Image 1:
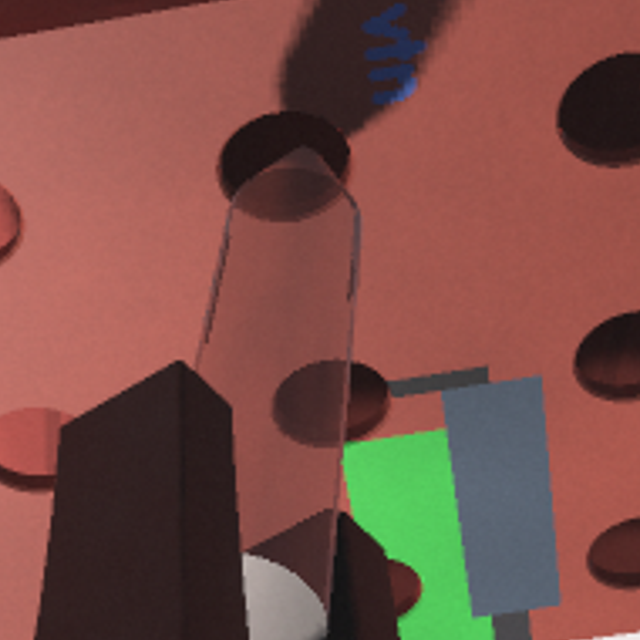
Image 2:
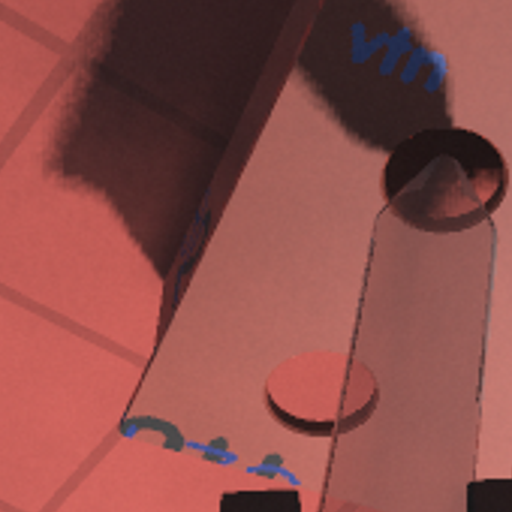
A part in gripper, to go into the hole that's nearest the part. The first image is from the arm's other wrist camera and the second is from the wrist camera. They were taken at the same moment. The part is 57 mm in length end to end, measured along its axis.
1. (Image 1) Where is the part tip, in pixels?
(304, 160)
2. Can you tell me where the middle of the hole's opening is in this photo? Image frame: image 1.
(286, 167)
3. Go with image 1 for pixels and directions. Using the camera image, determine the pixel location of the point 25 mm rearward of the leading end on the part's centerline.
(280, 319)
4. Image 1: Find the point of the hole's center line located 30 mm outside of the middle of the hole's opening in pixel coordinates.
(312, 388)
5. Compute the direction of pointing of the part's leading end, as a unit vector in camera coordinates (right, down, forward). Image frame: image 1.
[0.12, -0.52, 0.85]
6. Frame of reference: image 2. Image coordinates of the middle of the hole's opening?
(444, 181)
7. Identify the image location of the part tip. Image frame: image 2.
(445, 167)
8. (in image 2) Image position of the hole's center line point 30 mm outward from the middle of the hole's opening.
(468, 373)
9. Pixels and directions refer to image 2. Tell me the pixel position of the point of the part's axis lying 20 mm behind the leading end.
(426, 300)
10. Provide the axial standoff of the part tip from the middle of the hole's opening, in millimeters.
0
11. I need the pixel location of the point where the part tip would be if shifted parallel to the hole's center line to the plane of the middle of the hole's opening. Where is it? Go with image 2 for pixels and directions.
(445, 164)
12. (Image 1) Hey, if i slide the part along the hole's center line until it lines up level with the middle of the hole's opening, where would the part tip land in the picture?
(304, 158)
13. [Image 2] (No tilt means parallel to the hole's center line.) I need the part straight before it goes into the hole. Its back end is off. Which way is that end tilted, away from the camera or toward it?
Away from the camera.
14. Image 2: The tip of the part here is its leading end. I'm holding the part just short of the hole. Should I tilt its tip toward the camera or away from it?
Away from the camera.
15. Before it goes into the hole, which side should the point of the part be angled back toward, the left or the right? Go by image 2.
It should be angled back toward the left.
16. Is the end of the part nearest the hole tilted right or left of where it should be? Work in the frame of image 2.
right
